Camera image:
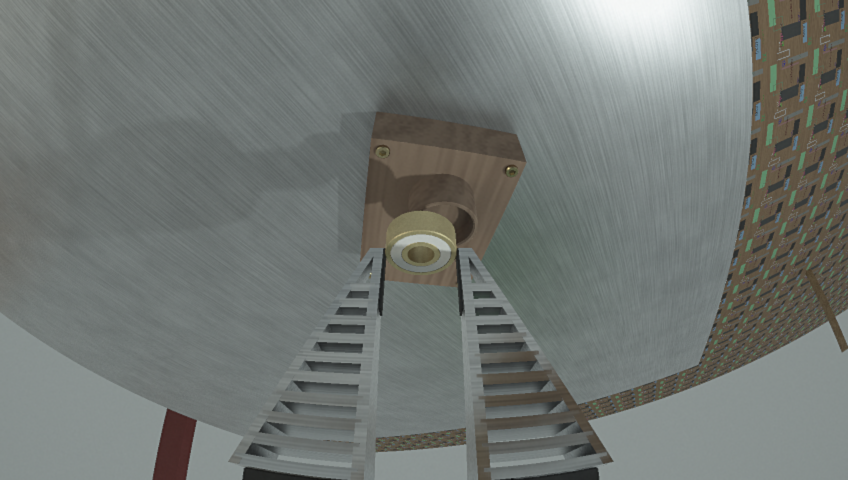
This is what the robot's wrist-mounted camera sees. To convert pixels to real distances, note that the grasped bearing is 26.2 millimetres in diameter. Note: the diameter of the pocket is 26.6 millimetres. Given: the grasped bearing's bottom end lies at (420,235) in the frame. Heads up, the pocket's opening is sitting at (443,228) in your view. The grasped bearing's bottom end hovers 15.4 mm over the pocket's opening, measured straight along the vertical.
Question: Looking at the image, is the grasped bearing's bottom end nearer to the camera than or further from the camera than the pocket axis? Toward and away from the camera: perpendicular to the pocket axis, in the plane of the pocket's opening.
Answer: nearer
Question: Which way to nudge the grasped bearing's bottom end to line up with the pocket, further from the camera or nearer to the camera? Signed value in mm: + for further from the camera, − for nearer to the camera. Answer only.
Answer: 13.0
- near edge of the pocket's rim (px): (443,206)
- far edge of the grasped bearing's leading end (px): (422,256)
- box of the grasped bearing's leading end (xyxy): [386, 210, 454, 256]
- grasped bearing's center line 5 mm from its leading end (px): (420,245)
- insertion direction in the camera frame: [0.00, -0.75, 0.66]
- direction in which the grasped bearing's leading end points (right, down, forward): [0.00, -0.75, 0.66]
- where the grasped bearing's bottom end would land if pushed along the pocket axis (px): (420,207)
